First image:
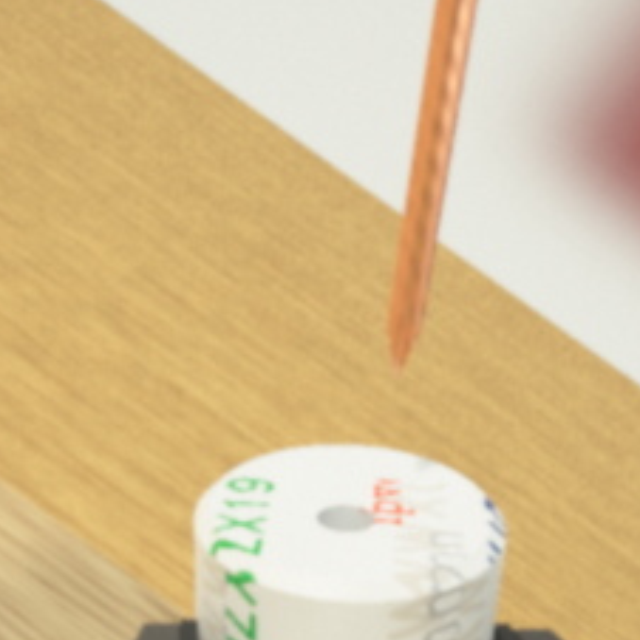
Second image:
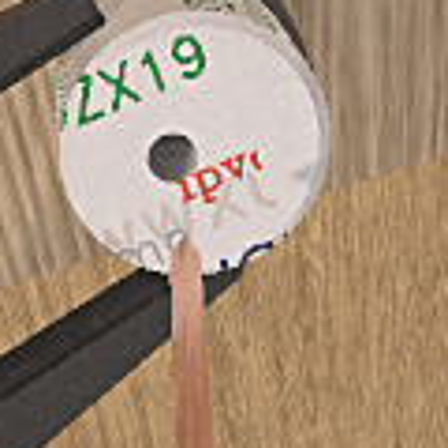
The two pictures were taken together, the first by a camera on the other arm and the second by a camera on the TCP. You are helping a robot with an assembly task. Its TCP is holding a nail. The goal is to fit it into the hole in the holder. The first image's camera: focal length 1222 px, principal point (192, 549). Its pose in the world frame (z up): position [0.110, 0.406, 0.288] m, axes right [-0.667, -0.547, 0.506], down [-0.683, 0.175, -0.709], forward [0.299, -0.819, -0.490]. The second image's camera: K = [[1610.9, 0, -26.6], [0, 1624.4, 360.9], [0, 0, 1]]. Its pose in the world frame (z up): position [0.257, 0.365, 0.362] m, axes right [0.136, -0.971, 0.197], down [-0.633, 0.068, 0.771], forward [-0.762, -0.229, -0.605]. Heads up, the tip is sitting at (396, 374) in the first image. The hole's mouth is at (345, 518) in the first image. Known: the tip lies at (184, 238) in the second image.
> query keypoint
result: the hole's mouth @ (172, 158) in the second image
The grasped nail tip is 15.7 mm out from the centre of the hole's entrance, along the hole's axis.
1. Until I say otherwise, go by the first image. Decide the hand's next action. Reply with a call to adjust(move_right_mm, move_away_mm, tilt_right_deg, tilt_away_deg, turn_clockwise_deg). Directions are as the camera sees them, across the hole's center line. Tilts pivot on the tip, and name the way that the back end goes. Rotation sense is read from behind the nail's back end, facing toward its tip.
adjust(-3.7, 1.5, -4, 6, 0)
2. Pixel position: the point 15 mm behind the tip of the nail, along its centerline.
(423, 209)
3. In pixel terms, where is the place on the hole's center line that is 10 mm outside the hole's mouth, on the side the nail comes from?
(351, 423)
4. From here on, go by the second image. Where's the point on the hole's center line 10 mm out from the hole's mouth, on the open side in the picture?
(180, 184)
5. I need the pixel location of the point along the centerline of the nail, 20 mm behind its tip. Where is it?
(189, 329)
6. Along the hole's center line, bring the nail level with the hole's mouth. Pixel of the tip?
(171, 192)
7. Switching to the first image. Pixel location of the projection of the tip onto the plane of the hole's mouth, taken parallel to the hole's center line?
(384, 528)
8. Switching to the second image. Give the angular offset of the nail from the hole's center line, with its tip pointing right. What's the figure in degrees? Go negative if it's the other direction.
5
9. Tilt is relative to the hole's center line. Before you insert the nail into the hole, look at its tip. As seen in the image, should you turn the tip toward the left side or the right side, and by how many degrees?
The left side, 5 degrees
